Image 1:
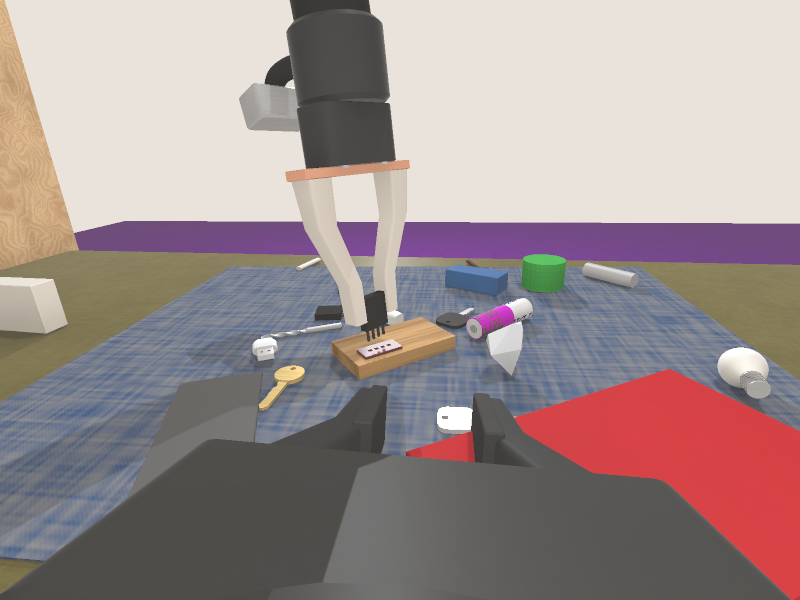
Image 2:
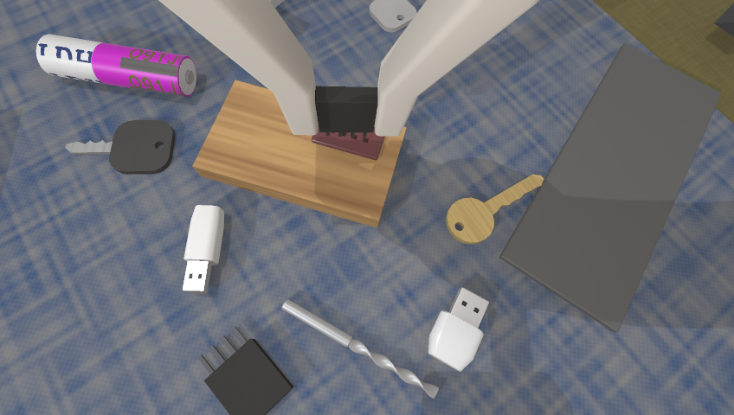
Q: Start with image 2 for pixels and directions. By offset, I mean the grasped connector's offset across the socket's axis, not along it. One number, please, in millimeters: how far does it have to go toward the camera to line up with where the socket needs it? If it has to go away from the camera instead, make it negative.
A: -3.9 mm
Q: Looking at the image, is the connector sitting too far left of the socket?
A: Yes
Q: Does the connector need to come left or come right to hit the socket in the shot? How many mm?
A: Right, 1.1 mm
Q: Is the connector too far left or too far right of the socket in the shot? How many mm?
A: Left, 1.1 mm
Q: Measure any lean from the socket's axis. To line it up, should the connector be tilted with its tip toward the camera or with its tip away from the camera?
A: Tilt it 6° with its tip toward the camera.
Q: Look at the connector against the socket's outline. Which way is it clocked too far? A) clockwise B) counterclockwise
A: B
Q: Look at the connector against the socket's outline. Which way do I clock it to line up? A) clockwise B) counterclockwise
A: A
